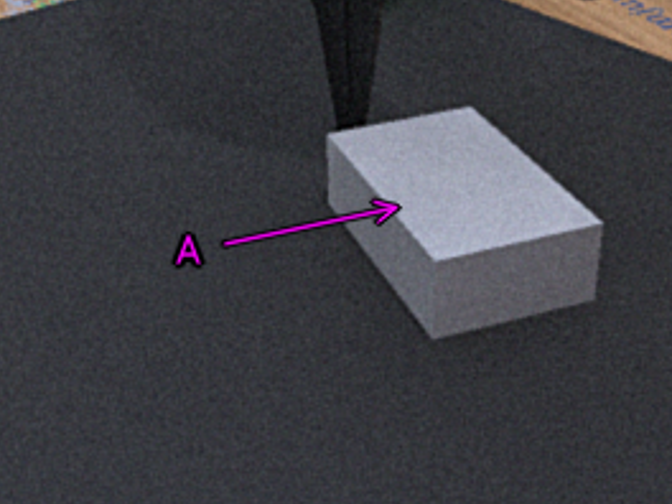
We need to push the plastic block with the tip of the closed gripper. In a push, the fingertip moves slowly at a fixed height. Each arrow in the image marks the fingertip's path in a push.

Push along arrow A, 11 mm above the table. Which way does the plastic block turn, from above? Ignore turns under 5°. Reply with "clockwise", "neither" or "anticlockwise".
clockwise
